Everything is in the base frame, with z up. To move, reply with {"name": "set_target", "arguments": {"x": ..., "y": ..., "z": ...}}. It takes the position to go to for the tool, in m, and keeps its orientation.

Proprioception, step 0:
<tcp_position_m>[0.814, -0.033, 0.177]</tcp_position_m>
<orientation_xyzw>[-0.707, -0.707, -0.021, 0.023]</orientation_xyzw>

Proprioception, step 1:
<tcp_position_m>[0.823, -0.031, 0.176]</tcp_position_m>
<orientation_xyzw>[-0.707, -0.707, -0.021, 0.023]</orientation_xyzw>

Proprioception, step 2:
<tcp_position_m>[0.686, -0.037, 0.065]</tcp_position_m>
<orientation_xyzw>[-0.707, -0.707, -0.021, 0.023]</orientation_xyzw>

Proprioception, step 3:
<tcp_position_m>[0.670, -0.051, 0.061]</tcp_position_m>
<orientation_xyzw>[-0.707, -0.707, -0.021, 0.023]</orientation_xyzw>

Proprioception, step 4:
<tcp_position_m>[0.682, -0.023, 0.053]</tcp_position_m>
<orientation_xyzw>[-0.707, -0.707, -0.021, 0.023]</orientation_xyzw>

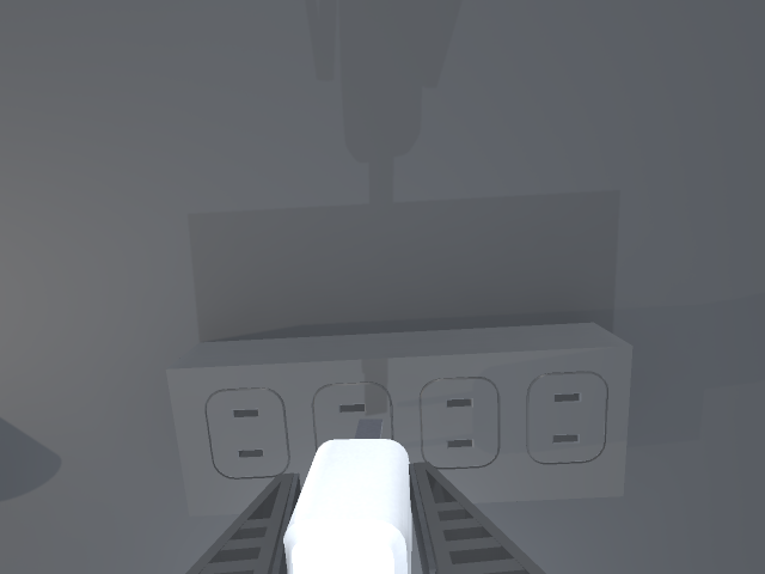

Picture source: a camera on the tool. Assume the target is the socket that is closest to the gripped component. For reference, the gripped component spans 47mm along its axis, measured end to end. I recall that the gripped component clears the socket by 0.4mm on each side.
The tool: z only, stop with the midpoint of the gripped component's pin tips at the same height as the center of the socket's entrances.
{"name": "set_target", "arguments": {"x": 0.682, "y": -0.023, "z": 0.046}}
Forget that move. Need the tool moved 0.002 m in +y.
{"name": "set_target", "arguments": {"x": 0.682, "y": -0.021, "z": 0.053}}
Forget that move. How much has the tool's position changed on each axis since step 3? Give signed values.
[0.012, 0.028, -0.008]
